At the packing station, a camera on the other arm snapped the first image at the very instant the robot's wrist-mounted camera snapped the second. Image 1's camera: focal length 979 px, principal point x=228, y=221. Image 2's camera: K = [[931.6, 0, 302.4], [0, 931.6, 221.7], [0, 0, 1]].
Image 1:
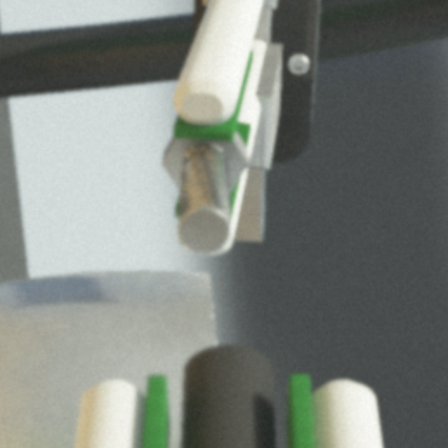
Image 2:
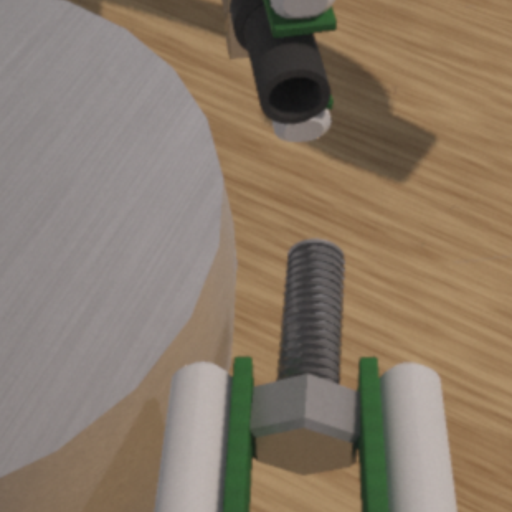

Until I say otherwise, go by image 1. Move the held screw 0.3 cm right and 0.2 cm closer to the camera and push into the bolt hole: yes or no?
No. Tilt the held screw's back end 13.8° closer to the camera, pivoting on its tip. Then make that move, and guide it straight in.
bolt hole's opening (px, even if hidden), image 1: x=228, y=373
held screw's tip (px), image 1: x=204, y=231
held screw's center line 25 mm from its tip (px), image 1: x=205, y=158
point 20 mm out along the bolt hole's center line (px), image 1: x=228, y=258
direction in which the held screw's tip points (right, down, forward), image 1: [0.01, 0.48, -0.88]
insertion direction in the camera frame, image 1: [0.00, 0.68, -0.74]
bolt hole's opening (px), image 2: x=295, y=97
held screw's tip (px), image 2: x=316, y=255
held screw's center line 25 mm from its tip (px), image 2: x=305, y=423
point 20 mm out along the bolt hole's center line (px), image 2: x=321, y=195
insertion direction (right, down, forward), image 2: [-0.18, -0.75, 0.63]
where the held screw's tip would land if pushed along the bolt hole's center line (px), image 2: x=282, y=115
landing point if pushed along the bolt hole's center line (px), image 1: x=200, y=384
